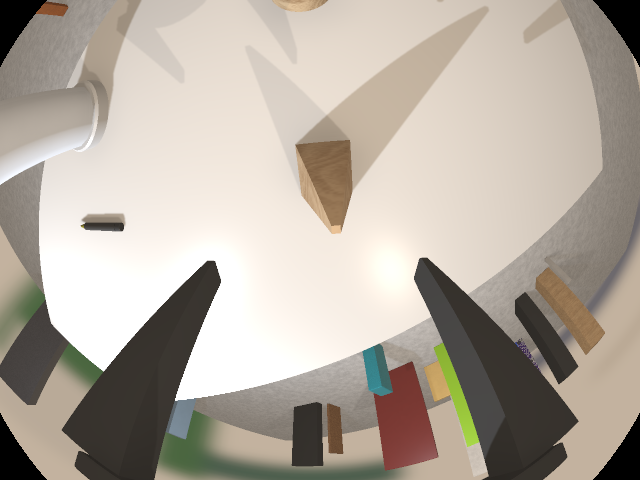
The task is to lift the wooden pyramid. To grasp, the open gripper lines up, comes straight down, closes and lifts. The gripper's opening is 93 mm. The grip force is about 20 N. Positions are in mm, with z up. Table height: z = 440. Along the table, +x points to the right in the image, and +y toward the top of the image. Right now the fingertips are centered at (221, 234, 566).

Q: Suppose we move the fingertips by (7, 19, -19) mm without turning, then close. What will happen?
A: It's held firmly, and lifts cleanly.

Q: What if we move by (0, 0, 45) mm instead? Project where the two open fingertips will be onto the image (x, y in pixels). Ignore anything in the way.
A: (179, 351) and (457, 346)

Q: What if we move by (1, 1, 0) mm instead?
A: (219, 268) and (419, 265)

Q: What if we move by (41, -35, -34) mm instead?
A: (309, 281) and (438, 275)

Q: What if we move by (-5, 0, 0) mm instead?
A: (208, 270) and (406, 268)
